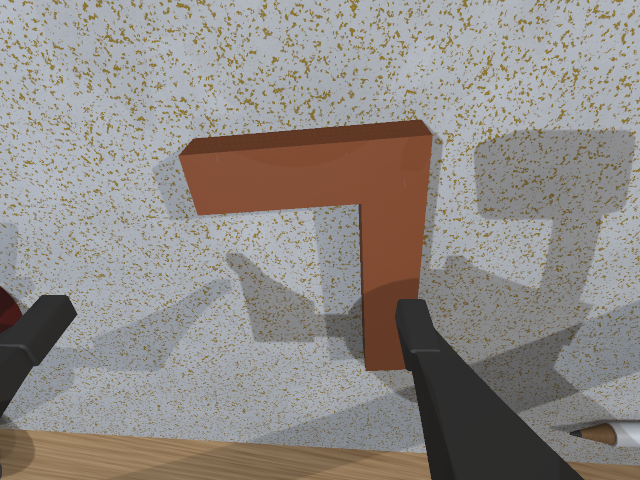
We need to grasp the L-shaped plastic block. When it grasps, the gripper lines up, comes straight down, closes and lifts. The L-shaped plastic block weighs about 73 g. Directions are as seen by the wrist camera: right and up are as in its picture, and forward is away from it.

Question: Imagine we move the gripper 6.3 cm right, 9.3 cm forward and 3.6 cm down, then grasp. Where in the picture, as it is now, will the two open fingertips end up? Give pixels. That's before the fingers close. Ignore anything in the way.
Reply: (311, 341) and (477, 343)

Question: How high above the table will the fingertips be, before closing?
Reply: 1.0 cm

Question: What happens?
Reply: It's held firmly, and lifts cleanly.
